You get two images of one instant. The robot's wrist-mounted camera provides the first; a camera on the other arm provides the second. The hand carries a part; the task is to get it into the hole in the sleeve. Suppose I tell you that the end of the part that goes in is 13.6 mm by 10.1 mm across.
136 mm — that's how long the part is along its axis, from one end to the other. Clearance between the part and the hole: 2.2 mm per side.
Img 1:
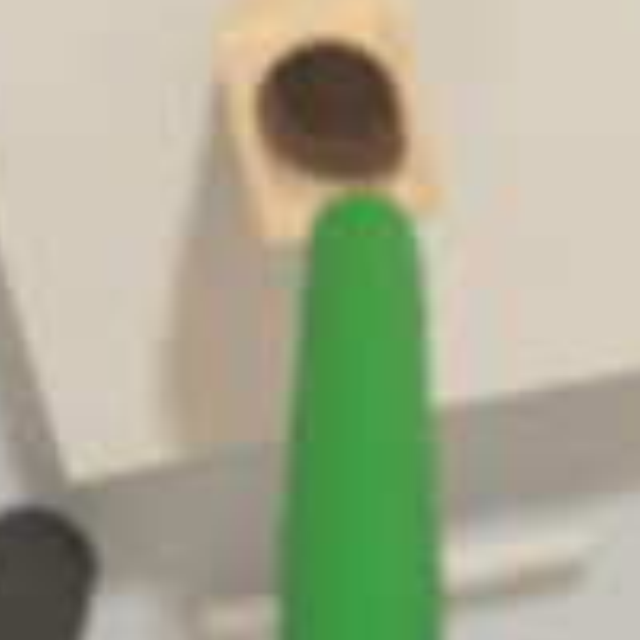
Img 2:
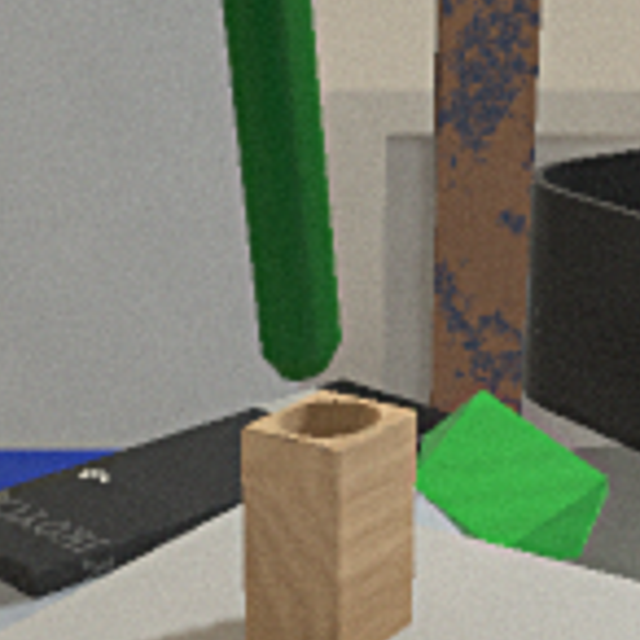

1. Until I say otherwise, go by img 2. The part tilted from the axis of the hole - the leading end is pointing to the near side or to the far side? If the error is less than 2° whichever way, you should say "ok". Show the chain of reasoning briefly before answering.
If it were straight, the part would be seen about 72° from end-on
It's seen about 69° from end-on
Its rear end leans 72 - 69 = 3° to the near side, so its leading end points to the far side
=> far side

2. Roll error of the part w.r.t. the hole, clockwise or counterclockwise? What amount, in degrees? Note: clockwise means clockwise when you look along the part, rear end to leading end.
1° counterclockwise

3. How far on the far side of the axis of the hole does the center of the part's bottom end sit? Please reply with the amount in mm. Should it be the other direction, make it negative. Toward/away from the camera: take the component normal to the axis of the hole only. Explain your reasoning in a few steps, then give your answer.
Img 2: leading end at (304, 371), hole at (329, 418)
Img 1: leading end at (367, 241), hole at (330, 127)
Let g be the gap along the axis, d the offset away from img 2's camera, and s the offset to the right in img 2
s ≈ -4.0 mm
In img 2 it looks 7.1 mm out along the axis: 0.94 g + 0.34 d = 7.1
In img 1 it looks 10.8 mm out along the axis: 0.22 g - 0.66 d - 0.71 s = 10.8
Solving: g = 10.6 mm, d = -8.5 mm
=> -8.5

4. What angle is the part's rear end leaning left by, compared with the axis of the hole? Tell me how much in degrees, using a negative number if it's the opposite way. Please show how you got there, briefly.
Leading end at (304, 371)
50 mm back along its center line: (270, 31)
If it were straight, that would be at (302, 26)
The difference has a component of 32.2 px left
At about 7.24 px/mm, that's 32.2 / 7.24 = 4.4 mm
Its rear end leans asin(4.4 / 50) = 5° that way, so its leading end points right
=> 5

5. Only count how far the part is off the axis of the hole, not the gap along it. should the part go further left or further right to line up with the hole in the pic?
further right

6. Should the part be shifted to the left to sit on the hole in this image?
No
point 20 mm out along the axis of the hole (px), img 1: (330, 178)
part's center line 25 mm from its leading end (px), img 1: (365, 359)
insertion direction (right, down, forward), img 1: [-0.05, -0.51, 0.86]
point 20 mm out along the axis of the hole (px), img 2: (330, 294)
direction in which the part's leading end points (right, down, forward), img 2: [0.10, 0.88, 0.47]
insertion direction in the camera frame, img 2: [0.01, 0.90, 0.43]
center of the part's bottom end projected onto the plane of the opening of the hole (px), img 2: (304, 437)
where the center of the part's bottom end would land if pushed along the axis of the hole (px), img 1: (365, 211)

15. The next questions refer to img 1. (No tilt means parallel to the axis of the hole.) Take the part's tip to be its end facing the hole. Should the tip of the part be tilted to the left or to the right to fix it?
The tip should be tilted to the left.
